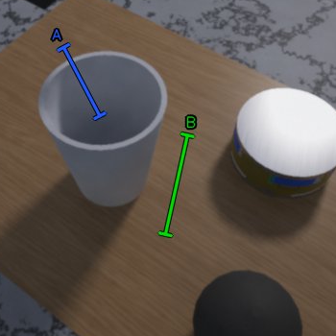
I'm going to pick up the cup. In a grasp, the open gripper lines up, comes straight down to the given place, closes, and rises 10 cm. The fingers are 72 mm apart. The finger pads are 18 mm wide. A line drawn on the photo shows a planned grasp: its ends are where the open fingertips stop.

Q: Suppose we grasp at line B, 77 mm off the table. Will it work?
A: No
